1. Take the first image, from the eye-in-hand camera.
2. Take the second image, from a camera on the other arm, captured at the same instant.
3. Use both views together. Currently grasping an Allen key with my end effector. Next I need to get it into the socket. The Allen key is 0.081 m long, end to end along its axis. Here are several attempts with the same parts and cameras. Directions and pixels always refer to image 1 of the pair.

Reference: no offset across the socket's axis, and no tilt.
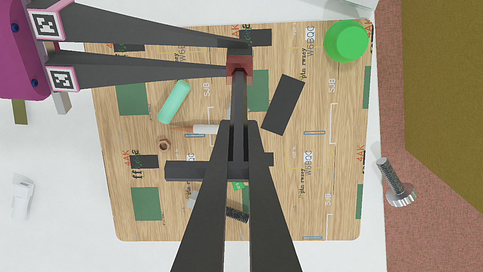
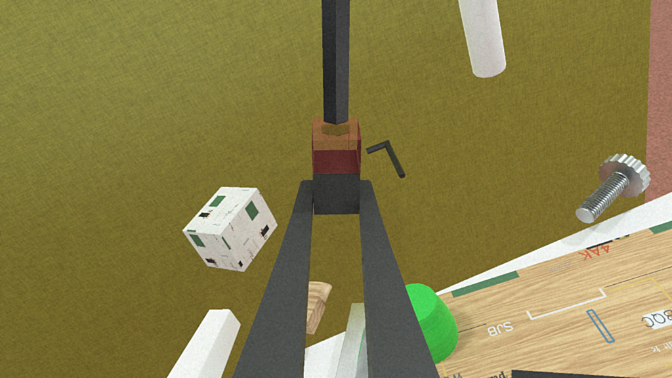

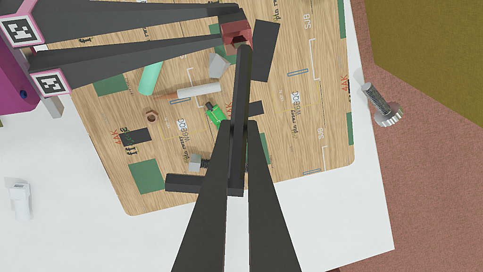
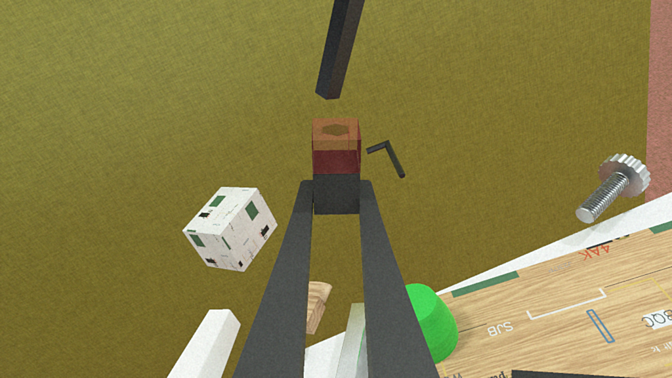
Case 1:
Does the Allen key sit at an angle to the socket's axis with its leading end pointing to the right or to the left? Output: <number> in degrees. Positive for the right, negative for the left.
18
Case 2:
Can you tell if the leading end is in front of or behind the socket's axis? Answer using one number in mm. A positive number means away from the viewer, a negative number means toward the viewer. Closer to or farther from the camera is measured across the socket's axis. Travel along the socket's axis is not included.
-2
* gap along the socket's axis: 10 mm
